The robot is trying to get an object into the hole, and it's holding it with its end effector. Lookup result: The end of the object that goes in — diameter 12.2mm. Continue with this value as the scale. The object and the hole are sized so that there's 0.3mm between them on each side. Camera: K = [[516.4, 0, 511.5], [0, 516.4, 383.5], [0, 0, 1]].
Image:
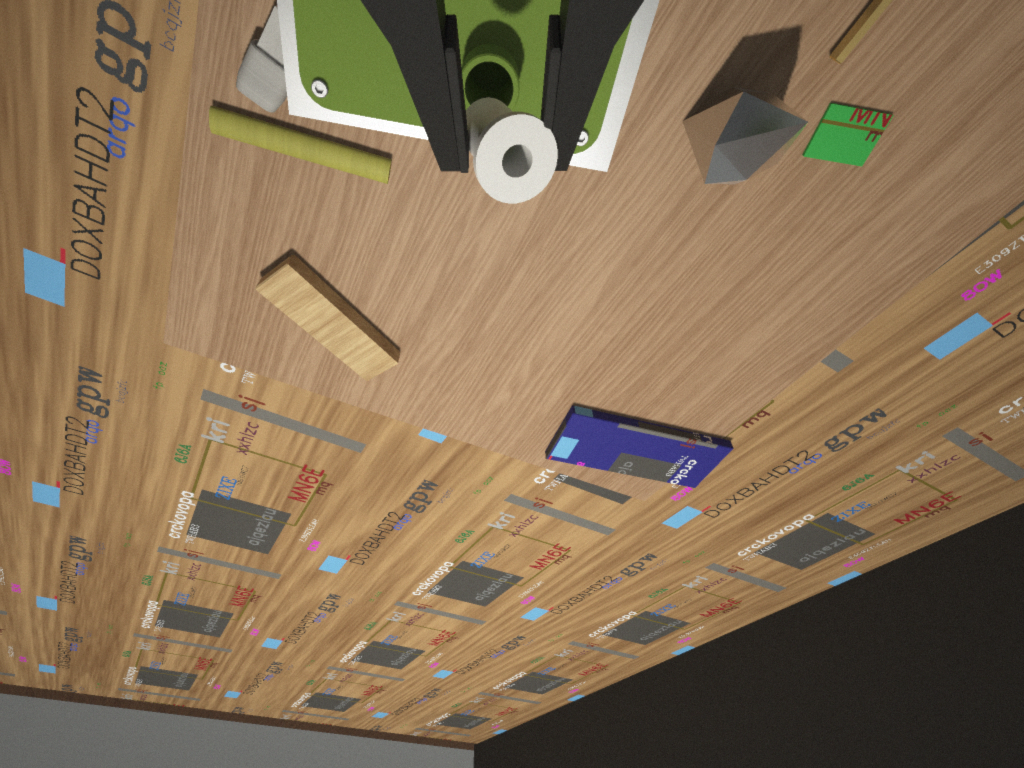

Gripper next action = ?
Tilt the object's back end 17° left, pivoting on its tip. Then slide it straight in.

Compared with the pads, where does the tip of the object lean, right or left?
Left
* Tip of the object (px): (487, 128)
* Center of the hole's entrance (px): (489, 89)
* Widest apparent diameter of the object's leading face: 60 px
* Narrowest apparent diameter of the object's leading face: 53 px

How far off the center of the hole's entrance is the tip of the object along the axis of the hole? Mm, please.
Hard to tell from nearly end-on: roughly 18 to 35 mm. A look from the side would help.
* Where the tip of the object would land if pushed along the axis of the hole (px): (489, 89)
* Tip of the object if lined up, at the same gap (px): (486, 128)
